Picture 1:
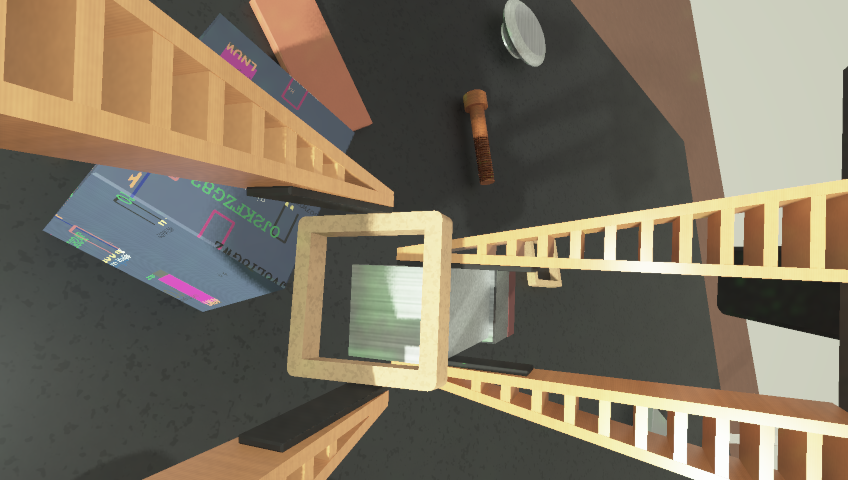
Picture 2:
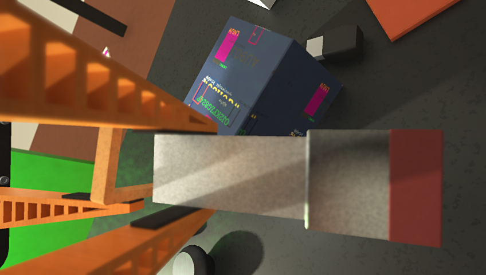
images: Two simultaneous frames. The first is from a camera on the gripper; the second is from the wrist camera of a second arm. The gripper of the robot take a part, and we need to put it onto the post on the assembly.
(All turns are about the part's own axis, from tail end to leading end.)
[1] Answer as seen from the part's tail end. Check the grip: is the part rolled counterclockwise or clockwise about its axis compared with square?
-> Counterclockwise

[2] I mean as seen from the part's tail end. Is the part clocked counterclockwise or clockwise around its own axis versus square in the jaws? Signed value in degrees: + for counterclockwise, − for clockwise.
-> 2

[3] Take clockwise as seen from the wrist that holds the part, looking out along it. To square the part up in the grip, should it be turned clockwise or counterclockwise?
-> Clockwise
